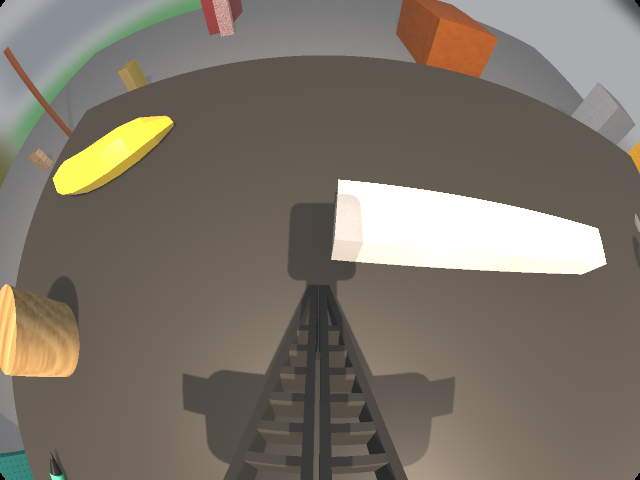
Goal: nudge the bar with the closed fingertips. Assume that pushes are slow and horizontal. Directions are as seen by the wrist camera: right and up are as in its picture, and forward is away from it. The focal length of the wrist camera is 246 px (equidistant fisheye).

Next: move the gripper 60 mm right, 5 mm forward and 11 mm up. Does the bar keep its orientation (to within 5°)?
Yes

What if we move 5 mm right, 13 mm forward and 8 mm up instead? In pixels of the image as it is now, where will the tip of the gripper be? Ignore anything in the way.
(329, 266)
